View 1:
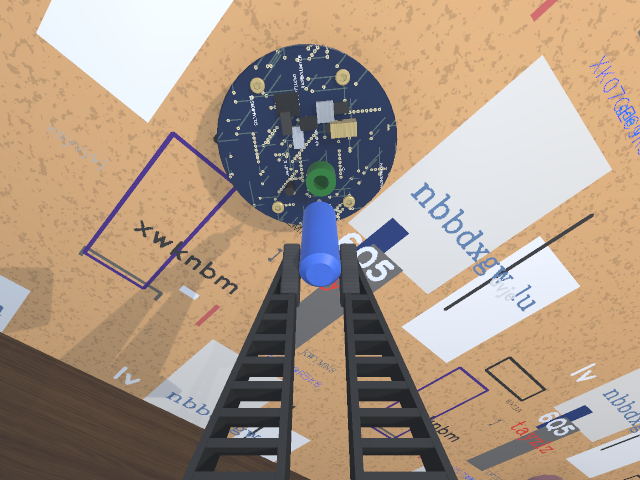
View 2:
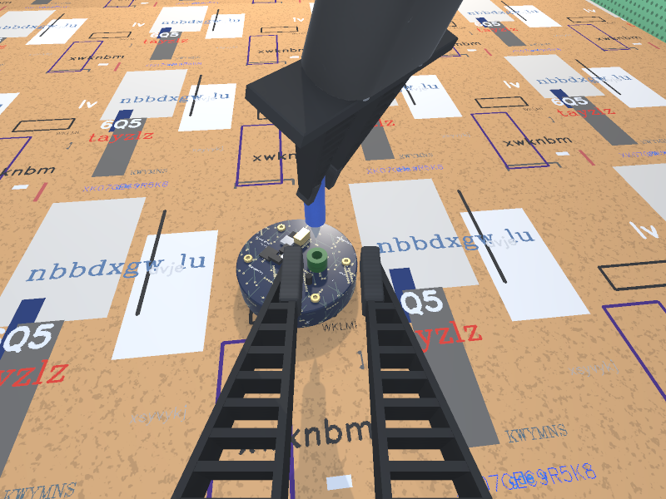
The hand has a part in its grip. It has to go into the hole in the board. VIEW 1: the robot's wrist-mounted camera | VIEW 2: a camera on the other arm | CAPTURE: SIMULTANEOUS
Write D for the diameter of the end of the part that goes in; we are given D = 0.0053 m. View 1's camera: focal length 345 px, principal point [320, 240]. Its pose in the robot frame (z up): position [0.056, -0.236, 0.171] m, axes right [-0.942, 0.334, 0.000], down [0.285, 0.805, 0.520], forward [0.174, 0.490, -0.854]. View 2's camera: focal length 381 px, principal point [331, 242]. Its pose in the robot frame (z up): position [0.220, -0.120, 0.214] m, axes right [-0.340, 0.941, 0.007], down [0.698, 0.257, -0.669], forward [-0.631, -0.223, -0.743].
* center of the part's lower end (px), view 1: [319, 199]
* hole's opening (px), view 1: [321, 182]
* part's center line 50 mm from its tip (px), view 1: [320, 274]
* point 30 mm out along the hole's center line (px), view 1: [321, 213]
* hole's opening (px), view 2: [317, 255]
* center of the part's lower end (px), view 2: [316, 237]
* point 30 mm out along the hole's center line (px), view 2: [315, 221]
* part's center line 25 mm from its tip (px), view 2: [314, 206]
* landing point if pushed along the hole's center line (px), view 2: [316, 256]
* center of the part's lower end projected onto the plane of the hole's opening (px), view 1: [319, 183]
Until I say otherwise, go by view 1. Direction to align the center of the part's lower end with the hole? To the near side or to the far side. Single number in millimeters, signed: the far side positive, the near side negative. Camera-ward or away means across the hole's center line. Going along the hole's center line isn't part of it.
-0.3
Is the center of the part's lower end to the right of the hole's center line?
no
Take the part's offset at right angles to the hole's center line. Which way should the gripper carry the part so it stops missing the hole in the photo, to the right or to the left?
It should carry it to the right.
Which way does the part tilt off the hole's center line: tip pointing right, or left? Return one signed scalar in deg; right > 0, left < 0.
0
